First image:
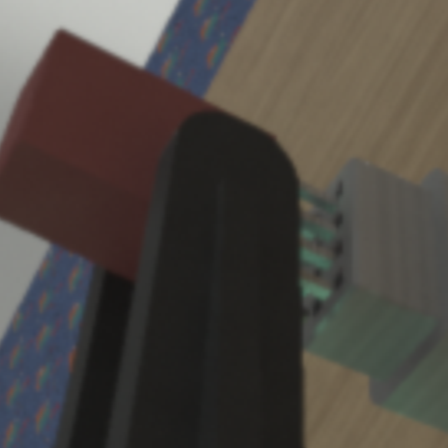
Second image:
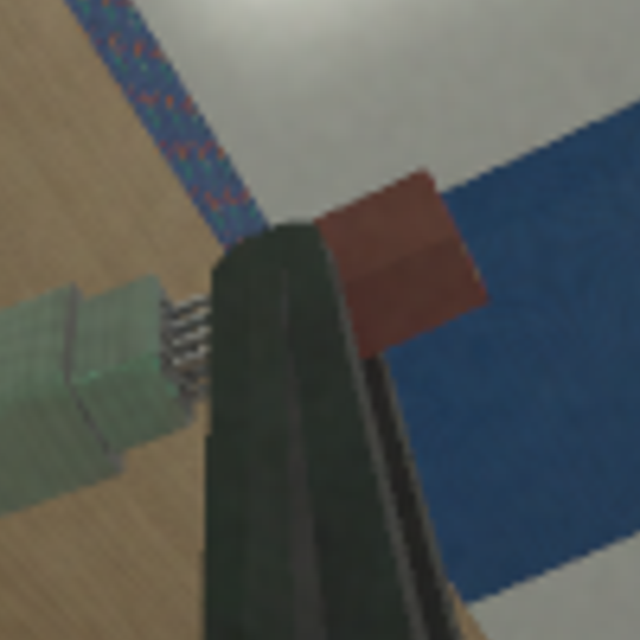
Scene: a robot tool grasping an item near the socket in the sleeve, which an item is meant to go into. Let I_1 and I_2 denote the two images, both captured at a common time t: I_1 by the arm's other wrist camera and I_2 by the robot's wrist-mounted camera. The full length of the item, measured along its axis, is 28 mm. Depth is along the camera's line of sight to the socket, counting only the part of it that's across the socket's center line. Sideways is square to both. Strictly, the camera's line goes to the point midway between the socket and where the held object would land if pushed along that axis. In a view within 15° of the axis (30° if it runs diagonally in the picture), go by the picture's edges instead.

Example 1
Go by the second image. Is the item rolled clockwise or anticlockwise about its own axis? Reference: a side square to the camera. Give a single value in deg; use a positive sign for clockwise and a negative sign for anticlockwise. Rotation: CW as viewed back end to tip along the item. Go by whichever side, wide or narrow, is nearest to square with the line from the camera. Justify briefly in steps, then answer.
Across its tip, its midline runs from (171, 335) to (191, 373)
Square to the camera, that would run from (171, 332) to (191, 376)
So it's rolled about 28° anticlockwise
=> -28
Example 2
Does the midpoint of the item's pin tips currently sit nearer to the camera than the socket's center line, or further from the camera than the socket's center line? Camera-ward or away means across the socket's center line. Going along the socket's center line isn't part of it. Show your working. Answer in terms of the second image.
The second image: tip at (181, 354), socket at (175, 346)
The first image: tip at (320, 260), socket at (326, 249)
Let g be the gap along the axis, d the offset away from the second image's camera, and s the offset downward in the second image
s ≈ 0.9 mm
In the second image it looks 0.2 mm out along the axis: 0.98 g + 0.21 d = 0.2
In the first image it looks 1.1 mm across the axis (down is positive): -0.92 d - 0.38 s = 1.1
Solving: g = 0.5 mm, d = -1.6 mm
=> nearer
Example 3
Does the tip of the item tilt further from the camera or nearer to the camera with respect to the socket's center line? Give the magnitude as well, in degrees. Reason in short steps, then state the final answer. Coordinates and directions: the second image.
If it were straight, the item would be seen about 78° from end-on
It's seen about 82° from end-on
Its back end leans 82 - 78 = 4° further from the camera, so its tip points nearer to the camera
=> nearer, 4°
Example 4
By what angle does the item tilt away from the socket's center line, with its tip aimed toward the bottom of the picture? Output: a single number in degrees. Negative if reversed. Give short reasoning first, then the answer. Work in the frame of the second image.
Tip at (181, 354)
20 mm back along its center line: (381, 267)
If it were straight, that would be at (382, 272)
The difference has a component of 4.8 px toward the top of the picture
At about 10.63 px/mm, that's 4.8 / 10.63 = 0.5 mm
Its back end leans asin(0.5 / 20) = 1° that way, so its tip points toward the bottom of the picture
=> 1
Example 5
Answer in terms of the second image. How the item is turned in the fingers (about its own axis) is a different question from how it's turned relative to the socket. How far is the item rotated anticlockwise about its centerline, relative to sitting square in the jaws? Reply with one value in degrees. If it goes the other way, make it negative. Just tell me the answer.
0
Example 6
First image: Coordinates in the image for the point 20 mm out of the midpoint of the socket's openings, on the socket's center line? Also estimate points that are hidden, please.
(110, 158)
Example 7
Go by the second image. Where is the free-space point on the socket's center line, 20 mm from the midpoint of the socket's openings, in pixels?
(374, 265)
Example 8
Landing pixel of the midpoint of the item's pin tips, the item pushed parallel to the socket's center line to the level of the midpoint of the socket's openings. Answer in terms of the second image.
(175, 356)
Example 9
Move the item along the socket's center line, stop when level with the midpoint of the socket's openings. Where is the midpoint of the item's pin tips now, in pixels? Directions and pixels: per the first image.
(326, 263)
